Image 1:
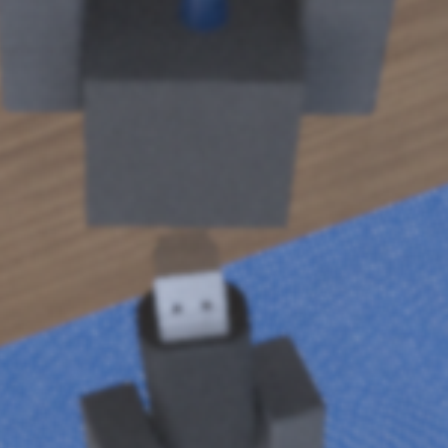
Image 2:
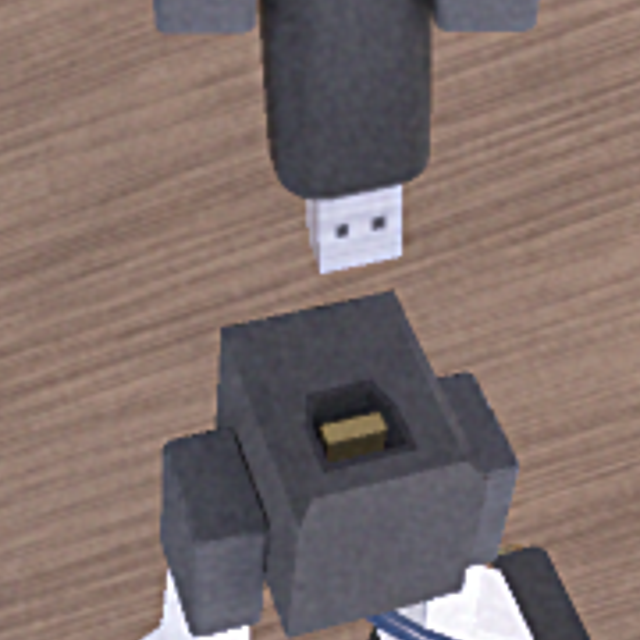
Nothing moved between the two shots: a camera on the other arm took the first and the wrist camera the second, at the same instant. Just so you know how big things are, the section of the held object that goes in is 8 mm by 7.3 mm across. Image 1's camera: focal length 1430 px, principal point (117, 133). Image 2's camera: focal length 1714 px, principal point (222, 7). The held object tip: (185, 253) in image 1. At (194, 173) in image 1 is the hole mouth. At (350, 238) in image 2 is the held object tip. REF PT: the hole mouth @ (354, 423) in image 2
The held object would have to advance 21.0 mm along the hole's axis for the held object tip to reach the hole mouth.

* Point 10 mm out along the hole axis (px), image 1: (190, 235)
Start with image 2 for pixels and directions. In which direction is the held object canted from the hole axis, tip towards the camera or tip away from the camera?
Away
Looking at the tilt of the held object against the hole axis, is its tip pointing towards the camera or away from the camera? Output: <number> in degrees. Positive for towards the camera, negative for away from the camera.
-2
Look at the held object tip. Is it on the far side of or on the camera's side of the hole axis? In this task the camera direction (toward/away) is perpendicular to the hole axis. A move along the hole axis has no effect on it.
Far side
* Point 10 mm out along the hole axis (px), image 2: (363, 361)
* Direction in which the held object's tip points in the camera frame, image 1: [-0.11, -0.70, -0.71]
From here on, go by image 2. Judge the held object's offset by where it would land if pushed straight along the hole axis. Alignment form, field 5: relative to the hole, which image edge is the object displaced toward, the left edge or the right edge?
Left edge
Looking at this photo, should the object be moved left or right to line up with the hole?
It should be moved right.
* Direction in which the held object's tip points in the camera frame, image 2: [0.07, 0.75, 0.66]
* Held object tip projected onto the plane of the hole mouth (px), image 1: (192, 129)
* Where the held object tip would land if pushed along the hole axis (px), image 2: (333, 374)
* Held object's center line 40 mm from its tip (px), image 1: (206, 436)
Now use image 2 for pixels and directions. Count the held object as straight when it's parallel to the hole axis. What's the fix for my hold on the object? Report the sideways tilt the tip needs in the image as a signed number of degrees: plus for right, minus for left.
-6°
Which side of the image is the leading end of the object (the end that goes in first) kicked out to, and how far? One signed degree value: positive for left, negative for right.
-6°
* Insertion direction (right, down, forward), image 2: [-0.04, 0.77, 0.64]
